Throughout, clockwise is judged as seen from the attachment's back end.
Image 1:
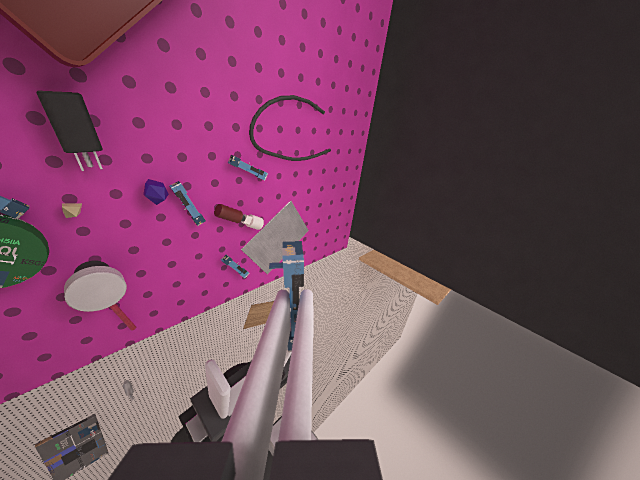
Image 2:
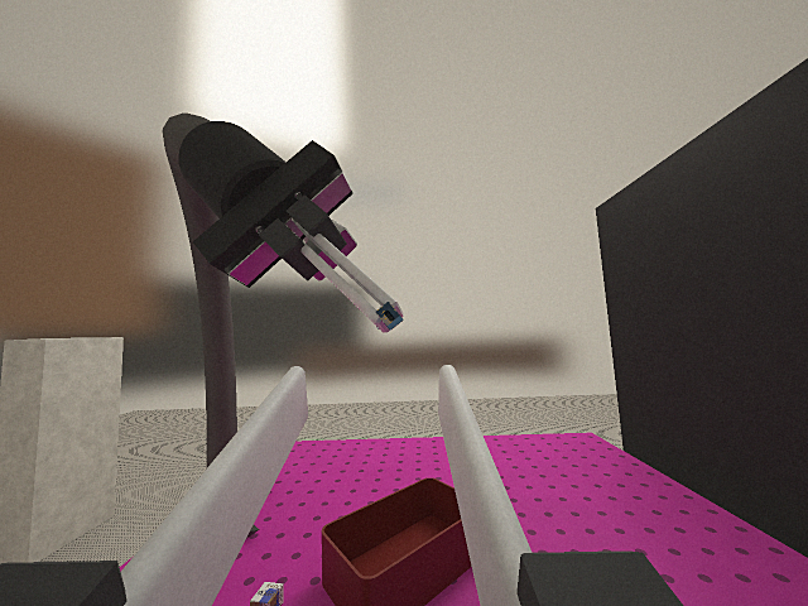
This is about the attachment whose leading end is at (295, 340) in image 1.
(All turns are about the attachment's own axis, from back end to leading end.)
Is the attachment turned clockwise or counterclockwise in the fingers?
counterclockwise
